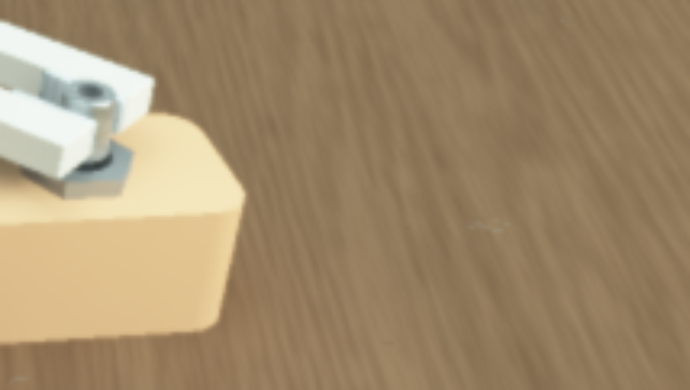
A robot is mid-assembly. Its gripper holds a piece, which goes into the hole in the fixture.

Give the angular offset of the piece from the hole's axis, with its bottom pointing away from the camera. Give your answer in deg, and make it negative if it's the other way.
0
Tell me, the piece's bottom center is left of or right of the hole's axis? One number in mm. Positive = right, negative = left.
0.2
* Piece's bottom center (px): (80, 148)
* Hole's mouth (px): (79, 154)
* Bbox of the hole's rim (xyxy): [50, 140, 107, 169]
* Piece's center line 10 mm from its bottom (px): (86, 112)
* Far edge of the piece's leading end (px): (83, 136)
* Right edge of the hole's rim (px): (107, 158)
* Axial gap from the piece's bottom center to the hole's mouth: 1.5 mm
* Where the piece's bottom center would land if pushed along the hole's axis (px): (80, 154)
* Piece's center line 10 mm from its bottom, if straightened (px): (86, 112)
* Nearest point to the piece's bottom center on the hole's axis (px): (80, 149)
